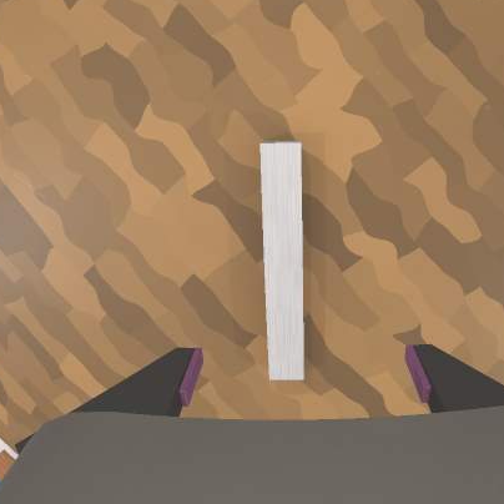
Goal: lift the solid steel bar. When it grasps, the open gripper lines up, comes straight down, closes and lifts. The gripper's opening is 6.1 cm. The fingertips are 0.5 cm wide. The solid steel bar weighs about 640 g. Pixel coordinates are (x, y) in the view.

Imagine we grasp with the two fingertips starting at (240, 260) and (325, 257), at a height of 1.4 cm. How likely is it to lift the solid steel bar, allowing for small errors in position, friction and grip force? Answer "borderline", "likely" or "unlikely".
borderline
